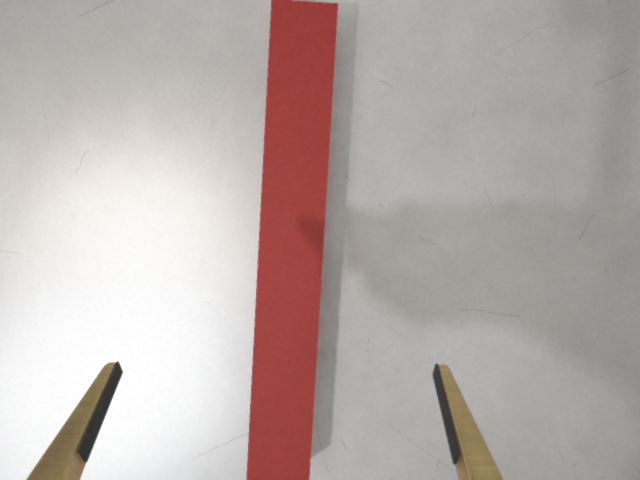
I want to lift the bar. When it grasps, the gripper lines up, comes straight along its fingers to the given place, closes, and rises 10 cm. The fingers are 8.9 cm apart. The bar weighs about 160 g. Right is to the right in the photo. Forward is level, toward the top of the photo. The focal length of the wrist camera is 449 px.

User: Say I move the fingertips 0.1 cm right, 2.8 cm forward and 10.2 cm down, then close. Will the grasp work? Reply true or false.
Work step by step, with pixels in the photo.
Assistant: Open fingertips: (208, 244) and (382, 246)
Their height above the table: 1.8 cm
Way in: clear.
The fingers overlap it by 0.9 cm from their tips.
Width at the pads: 3.2 cm
Once gripped, the pads press on it head-on.
Weight: about 160 g
Center of mass: (292, 247)
The pads can hold that.
Answer: true

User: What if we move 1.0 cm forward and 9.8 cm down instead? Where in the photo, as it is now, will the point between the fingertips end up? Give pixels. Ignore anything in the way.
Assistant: (294, 281)

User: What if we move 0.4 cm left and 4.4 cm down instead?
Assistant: (275, 328)

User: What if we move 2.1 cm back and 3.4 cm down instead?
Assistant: (286, 393)

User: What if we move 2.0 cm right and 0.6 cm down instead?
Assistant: (345, 360)
